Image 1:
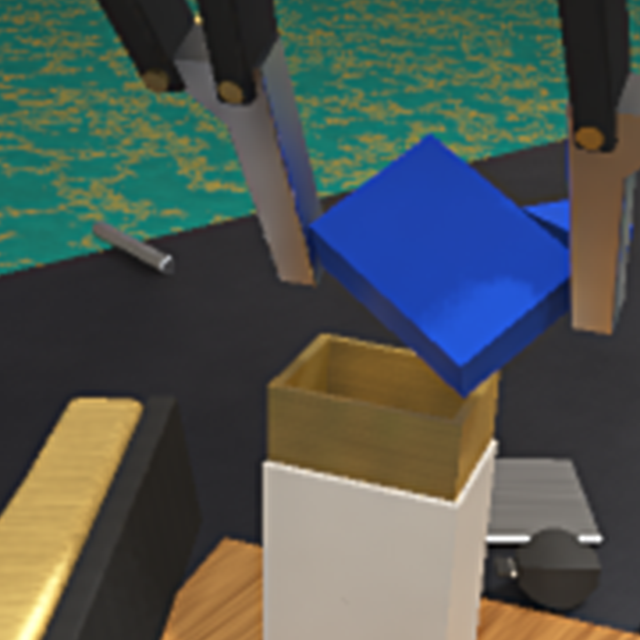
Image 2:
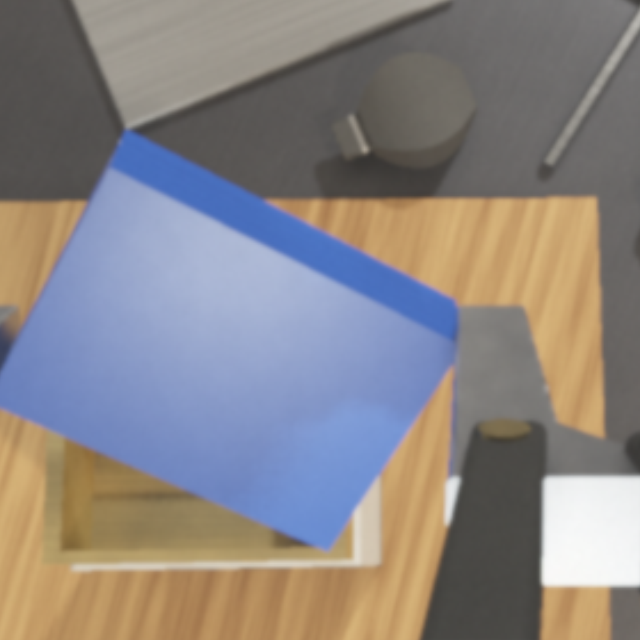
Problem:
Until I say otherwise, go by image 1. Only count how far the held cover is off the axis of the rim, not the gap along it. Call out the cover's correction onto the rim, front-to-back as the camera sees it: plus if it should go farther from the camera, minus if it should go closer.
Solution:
-12 mm

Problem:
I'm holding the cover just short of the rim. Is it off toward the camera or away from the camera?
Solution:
It's off away from the camera.

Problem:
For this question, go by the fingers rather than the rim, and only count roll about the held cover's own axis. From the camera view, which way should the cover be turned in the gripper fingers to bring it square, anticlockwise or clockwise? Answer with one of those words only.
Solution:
anticlockwise

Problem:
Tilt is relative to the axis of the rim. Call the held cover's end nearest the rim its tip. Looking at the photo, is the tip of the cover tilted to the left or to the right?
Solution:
To the right.

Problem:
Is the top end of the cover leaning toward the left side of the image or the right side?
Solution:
Left side

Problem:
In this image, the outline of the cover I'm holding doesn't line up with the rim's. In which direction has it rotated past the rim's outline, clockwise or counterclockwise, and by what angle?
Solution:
Clockwise, 30.3°.

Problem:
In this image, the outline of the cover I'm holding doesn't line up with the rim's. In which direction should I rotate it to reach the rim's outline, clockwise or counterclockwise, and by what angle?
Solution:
Counterclockwise, 30.3°.

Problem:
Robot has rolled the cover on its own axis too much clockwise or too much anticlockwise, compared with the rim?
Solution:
clockwise

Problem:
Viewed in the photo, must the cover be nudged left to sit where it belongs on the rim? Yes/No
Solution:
Yes

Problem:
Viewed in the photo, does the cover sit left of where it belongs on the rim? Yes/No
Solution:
No

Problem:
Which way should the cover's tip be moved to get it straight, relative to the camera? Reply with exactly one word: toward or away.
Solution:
toward
